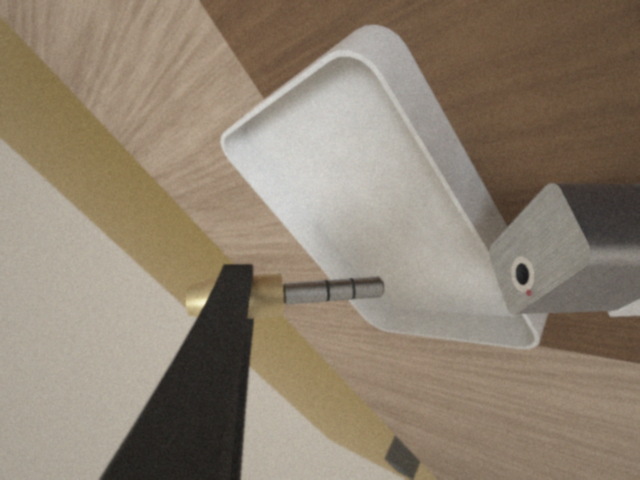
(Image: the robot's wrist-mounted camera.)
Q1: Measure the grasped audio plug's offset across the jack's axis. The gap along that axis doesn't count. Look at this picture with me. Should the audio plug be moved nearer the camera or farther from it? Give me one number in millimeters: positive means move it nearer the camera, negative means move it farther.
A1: +2 mm
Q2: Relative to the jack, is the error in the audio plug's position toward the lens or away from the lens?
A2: Away from the lens
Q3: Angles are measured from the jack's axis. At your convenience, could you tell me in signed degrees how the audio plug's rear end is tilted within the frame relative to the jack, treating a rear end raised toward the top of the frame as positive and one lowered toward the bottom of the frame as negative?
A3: -3°
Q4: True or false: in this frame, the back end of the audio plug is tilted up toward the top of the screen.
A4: False
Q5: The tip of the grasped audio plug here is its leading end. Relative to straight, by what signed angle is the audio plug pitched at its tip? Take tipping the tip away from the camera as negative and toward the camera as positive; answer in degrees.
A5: -2°
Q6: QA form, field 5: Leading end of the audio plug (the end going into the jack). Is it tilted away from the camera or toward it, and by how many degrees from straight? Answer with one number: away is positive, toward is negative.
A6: 2°
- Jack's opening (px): (522, 274)
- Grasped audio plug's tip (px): (382, 286)
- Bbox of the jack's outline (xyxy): [515, 263, 529, 285]
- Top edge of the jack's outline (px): (521, 263)
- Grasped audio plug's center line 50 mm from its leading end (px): (210, 299)
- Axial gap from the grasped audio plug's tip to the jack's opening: 44 mm
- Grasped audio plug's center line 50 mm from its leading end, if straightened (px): (211, 290)
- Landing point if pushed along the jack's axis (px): (519, 282)
